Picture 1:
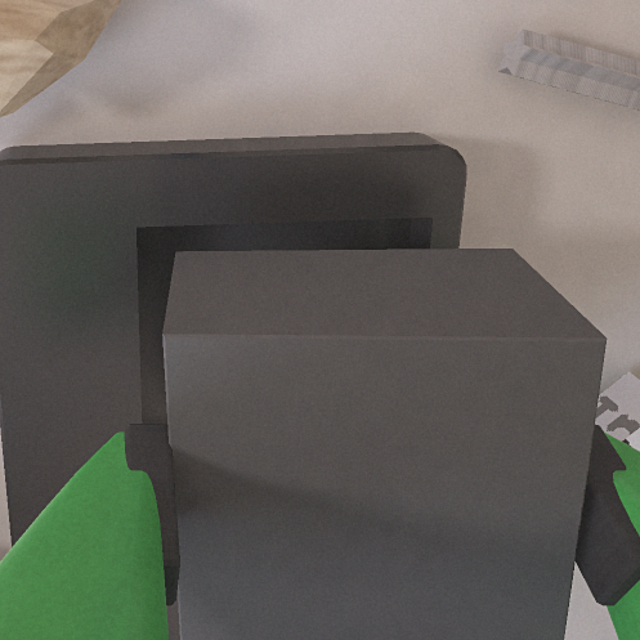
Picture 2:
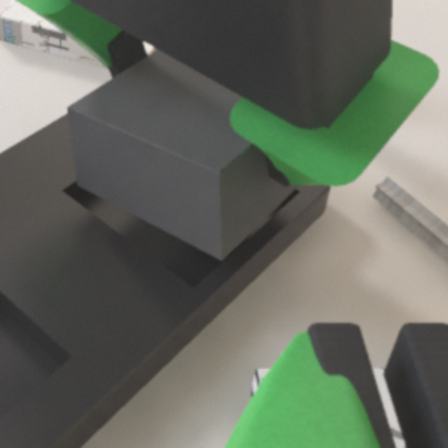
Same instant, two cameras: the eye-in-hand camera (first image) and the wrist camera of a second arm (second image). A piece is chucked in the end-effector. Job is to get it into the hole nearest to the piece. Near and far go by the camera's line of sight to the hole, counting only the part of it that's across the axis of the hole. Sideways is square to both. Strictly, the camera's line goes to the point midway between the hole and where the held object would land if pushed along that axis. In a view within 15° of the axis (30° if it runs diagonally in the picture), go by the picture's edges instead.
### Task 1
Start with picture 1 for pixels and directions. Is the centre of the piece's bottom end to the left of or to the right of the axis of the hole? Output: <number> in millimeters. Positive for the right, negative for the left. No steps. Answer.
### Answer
6.0
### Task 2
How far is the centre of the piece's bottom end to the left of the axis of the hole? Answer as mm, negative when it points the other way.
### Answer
-6.0
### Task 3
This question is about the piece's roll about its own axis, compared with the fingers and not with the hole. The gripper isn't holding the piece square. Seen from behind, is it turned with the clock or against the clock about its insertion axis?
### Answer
It's turned against the clock.
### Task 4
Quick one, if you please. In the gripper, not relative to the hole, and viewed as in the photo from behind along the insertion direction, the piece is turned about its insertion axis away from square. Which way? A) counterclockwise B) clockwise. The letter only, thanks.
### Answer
A
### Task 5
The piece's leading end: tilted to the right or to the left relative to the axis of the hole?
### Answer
right
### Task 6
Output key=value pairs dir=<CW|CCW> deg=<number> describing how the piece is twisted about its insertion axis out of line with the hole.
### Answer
dir=CCW deg=2
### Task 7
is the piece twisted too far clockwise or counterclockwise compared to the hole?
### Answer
counterclockwise
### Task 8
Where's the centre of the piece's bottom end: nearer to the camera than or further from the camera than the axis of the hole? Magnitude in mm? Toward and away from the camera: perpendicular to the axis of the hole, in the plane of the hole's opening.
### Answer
further, 3.0 mm
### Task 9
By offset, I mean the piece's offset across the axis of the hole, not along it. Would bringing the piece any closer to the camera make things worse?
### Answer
No
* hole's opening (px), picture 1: (279, 354)
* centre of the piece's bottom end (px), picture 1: (334, 390)
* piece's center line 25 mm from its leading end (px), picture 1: (363, 494)
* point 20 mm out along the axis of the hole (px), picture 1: (308, 419)
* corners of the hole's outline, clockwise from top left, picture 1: (136, 227), (433, 217), (408, 468), (143, 476)
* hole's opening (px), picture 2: (181, 191)
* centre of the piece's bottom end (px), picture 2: (200, 173)
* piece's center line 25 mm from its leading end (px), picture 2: (197, 102)
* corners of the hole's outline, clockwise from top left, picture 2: (61, 190), (171, 116), (300, 191), (193, 288)
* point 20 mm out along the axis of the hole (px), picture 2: (185, 141)
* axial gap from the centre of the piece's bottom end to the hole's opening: 11.8 mm
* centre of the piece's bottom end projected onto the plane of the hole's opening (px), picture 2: (197, 202)
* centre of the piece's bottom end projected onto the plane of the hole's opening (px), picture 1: (315, 354)
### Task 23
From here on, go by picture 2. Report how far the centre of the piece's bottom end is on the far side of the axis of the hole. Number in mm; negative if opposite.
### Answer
-4.1
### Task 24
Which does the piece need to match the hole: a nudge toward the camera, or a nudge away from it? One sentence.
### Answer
It needs a nudge away from the camera.
